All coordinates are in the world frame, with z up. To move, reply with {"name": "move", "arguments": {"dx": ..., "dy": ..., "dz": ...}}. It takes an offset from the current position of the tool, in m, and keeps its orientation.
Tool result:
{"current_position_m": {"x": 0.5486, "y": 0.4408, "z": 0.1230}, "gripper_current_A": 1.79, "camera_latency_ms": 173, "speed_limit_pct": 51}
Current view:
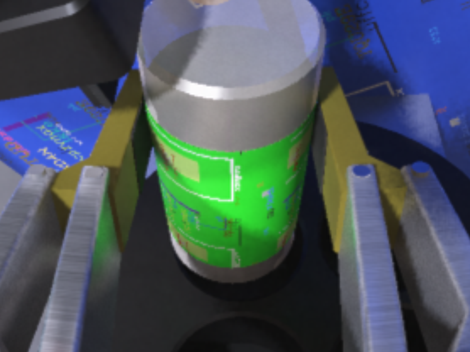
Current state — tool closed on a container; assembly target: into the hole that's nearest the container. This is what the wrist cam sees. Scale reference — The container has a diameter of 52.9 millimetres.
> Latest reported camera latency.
173 ms
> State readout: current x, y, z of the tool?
{"x": 0.5486, "y": 0.4408, "z": 0.1230}
